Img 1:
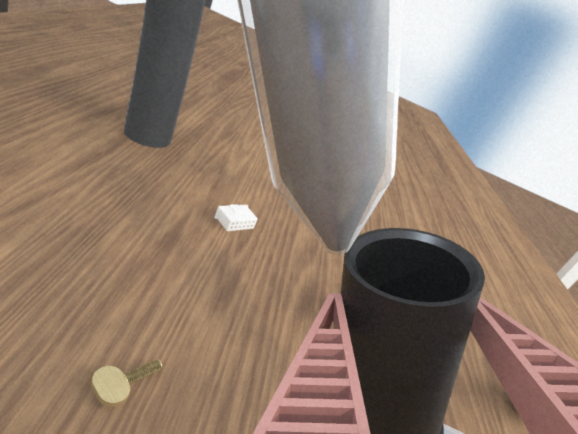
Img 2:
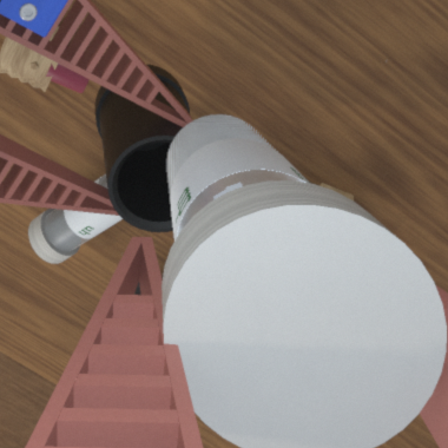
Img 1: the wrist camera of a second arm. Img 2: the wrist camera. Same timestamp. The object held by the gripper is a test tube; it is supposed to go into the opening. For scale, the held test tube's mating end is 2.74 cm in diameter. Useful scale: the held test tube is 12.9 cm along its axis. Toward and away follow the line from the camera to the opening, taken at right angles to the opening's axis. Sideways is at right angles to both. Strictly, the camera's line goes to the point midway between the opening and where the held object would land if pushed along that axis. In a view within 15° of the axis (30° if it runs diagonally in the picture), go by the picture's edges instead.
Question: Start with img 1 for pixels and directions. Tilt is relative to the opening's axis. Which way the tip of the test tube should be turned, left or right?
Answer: It should be turned to the left.
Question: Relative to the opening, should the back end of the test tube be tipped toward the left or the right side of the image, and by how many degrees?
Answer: Toward the right side, 5 degrees
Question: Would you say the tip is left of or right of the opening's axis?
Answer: left
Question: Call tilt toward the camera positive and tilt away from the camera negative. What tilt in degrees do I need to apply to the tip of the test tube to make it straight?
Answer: +14°
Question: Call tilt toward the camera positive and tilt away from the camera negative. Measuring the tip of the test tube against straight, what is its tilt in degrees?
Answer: -14°
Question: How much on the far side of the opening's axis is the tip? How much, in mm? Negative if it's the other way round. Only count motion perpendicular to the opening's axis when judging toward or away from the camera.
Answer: 1
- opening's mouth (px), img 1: (412, 261)
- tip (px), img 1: (337, 245)
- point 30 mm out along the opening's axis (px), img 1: (433, 147)
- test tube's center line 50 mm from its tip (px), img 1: (323, 54)
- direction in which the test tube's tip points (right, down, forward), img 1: [0.13, 0.74, 0.66]
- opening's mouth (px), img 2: (162, 185)
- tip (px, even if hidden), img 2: (210, 148)
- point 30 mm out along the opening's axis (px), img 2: (176, 235)
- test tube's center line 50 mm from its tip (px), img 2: (228, 186)
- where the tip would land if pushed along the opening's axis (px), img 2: (209, 147)
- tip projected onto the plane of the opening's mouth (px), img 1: (337, 248)
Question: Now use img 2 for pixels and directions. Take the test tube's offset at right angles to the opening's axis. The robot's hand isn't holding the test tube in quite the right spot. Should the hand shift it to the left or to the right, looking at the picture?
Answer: It should shift it to the left.
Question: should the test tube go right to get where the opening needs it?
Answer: no
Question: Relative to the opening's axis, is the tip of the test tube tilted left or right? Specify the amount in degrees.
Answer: right, 1 deg
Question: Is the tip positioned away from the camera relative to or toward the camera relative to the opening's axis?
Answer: toward
